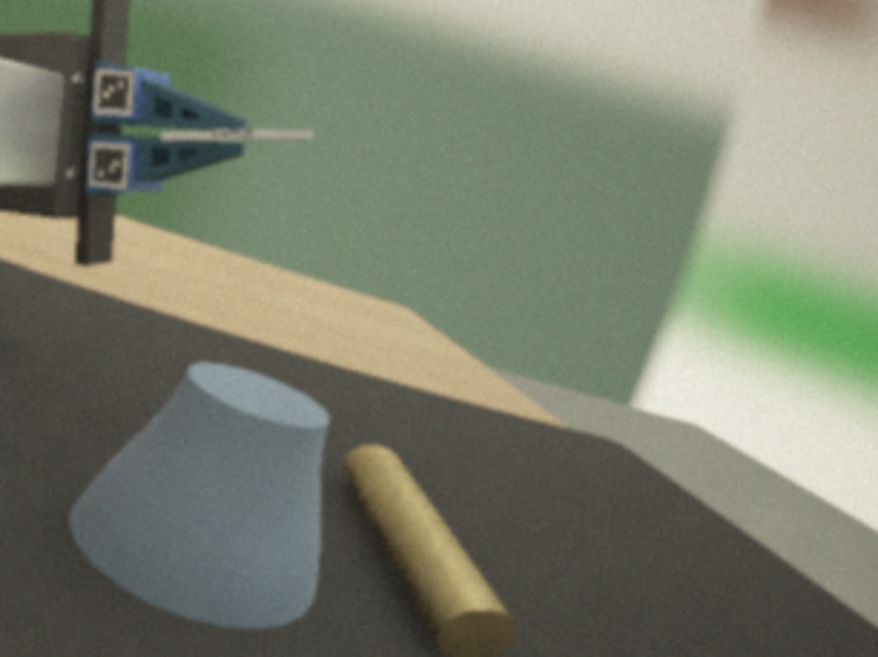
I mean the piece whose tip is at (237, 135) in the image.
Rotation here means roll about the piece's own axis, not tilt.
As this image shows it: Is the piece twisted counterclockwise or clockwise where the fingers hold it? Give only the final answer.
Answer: Counterclockwise

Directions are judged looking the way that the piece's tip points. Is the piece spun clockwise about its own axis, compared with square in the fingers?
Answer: Yes
